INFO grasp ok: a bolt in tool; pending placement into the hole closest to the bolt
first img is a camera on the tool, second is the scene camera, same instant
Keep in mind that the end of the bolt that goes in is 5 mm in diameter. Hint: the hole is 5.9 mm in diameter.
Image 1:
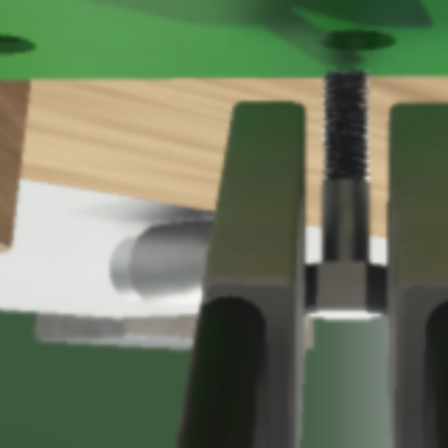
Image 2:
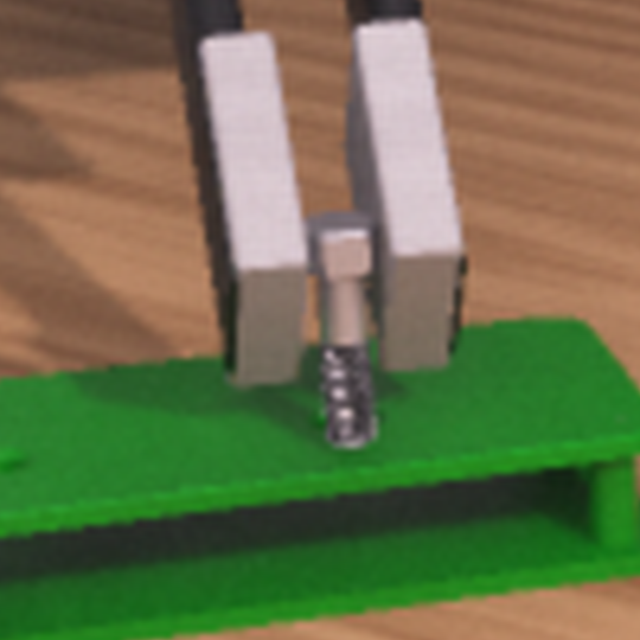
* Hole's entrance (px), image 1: [355, 40]
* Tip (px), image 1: [346, 73]
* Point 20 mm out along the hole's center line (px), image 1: [354, 262]
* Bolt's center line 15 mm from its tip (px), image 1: [345, 229]
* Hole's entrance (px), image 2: [348, 418]
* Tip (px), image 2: [351, 439]
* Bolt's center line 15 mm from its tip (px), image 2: [341, 296]
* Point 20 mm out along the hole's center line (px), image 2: [335, 229]
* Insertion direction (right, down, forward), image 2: [-0.01, 0.94, 0.34]
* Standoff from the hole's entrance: 1.0 mm
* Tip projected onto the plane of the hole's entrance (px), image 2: [352, 448]
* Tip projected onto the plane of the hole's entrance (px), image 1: [346, 64]
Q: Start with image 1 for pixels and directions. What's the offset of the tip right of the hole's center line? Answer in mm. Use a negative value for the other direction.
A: -0.9
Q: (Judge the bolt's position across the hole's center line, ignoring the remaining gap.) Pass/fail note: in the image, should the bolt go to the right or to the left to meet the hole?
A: To the right
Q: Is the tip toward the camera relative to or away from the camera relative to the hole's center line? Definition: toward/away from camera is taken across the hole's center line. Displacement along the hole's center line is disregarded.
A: Away
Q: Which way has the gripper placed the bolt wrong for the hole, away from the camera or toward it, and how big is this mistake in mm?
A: Away from the camera, 9.2 mm.
